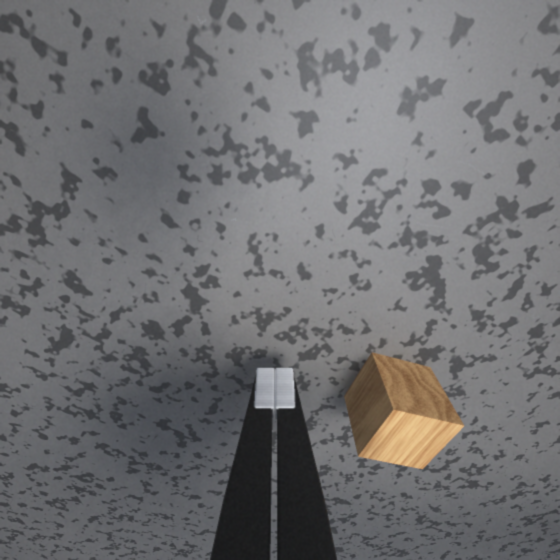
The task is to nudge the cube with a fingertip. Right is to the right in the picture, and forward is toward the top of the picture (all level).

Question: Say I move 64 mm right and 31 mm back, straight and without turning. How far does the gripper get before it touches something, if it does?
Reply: About 35 mm
